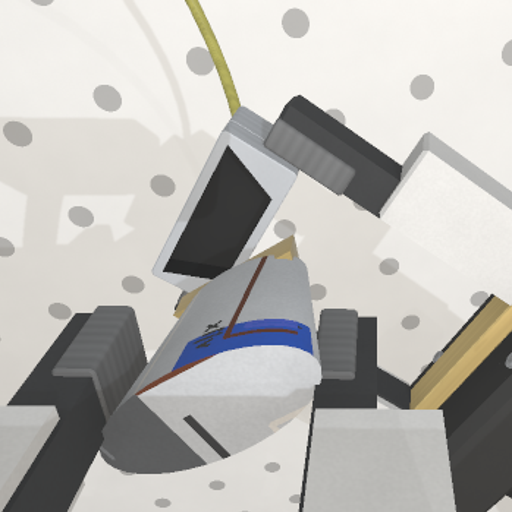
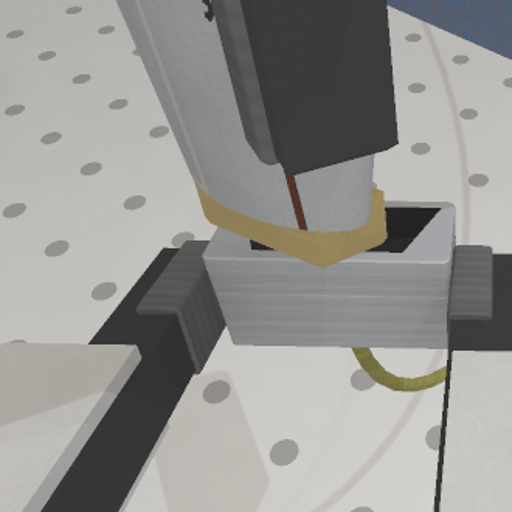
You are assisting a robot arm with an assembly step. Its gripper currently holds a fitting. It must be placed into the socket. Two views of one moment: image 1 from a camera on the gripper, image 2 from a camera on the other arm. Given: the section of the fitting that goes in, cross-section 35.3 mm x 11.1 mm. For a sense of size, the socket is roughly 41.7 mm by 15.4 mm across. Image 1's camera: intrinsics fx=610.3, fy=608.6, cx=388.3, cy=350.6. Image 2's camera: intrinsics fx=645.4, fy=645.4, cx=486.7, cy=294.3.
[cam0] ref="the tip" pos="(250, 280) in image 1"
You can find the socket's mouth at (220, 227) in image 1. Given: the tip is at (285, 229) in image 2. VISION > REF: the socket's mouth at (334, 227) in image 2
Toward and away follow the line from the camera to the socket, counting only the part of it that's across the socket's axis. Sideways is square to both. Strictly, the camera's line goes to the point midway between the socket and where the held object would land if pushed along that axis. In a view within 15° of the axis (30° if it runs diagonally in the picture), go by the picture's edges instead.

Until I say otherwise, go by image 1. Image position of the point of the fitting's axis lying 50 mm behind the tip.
(210, 401)
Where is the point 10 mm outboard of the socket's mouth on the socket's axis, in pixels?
(212, 244)
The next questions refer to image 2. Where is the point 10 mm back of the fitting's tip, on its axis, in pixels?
(275, 180)
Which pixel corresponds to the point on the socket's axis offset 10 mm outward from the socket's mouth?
(327, 184)
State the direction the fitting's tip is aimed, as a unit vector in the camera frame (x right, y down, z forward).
[-0.04, 0.75, 0.66]
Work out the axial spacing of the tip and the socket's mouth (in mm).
8.6 mm
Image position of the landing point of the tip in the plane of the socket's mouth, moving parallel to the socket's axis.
(294, 267)
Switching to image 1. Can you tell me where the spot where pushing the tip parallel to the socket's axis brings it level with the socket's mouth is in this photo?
(255, 265)
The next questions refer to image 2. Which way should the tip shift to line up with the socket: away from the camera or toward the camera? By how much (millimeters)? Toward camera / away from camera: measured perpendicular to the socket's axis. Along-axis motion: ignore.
Away, 10.5 mm
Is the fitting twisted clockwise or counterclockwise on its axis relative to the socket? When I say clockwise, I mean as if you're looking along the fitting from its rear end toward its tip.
Clockwise
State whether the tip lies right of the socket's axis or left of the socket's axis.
Left
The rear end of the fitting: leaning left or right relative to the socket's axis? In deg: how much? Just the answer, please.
Right, 1.7°
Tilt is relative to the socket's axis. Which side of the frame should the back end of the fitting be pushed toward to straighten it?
Left
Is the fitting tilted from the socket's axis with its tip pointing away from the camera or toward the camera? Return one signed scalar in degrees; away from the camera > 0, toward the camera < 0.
0.6
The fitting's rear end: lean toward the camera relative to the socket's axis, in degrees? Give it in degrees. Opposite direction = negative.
0.6
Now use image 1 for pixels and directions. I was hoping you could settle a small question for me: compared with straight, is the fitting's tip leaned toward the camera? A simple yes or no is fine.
No
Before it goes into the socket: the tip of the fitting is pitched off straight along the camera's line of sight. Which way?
Away from the lens
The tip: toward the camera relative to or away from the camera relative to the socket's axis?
Away
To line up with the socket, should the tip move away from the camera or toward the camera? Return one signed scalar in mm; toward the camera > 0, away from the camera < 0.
6.3
